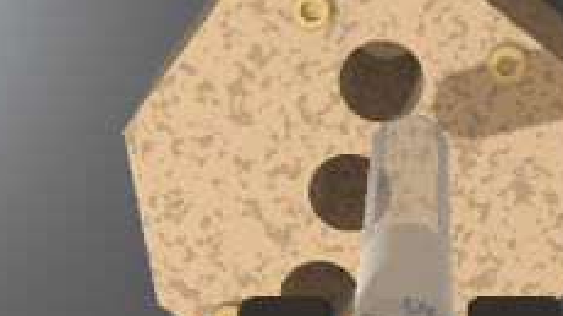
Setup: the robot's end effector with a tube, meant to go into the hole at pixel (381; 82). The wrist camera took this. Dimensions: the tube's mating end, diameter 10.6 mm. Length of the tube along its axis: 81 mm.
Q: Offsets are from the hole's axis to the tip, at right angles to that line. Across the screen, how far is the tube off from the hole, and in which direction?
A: 4.5 mm to the right
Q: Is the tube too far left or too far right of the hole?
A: right
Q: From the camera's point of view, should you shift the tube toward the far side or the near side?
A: The near side
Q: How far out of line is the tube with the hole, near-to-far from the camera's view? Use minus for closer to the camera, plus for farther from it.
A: +5.6 mm
